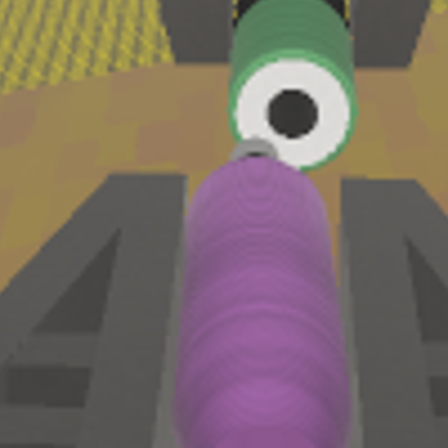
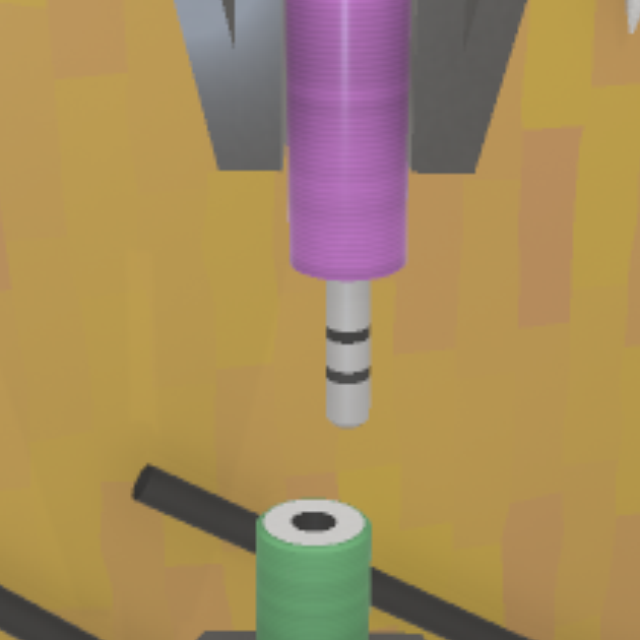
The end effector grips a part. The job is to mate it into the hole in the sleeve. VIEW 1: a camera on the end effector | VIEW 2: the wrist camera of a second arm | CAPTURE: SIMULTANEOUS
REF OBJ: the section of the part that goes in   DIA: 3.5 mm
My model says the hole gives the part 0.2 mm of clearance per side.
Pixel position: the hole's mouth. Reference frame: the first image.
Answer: (292, 113)
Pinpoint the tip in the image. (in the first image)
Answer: (254, 159)
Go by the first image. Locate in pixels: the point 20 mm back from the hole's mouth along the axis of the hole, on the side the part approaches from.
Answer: (294, 221)
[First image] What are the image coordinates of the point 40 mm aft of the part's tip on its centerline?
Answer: (262, 396)
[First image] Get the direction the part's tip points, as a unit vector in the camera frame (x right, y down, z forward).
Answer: [0.00, -0.11, 0.99]
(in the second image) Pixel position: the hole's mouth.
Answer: (313, 521)
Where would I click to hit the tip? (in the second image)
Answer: (347, 421)
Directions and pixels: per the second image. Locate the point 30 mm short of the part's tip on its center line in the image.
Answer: (347, 51)
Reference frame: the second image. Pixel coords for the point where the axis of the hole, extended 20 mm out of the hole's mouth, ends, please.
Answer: (316, 294)
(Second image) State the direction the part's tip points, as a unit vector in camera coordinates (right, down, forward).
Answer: [0.01, 0.90, 0.44]
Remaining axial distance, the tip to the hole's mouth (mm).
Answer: 9.2 mm
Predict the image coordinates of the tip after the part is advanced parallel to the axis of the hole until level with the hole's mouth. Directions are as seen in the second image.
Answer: (345, 521)
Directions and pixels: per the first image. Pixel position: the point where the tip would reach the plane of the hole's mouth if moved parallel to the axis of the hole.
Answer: (256, 113)
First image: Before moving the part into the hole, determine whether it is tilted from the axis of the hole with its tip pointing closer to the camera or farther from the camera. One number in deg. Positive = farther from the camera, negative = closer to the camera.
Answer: 4
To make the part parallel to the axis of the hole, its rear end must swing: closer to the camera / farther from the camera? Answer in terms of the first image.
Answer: farther
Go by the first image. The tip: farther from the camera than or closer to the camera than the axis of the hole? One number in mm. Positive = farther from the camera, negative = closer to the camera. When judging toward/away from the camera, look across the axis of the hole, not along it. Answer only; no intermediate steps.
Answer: 0.0
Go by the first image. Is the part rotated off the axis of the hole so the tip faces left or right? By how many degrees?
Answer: left, 1 deg
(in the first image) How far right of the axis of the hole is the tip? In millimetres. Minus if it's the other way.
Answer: -2.7
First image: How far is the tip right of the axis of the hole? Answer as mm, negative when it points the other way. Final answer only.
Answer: -2.7
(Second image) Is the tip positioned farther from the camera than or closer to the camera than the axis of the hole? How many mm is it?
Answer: farther, 0.1 mm
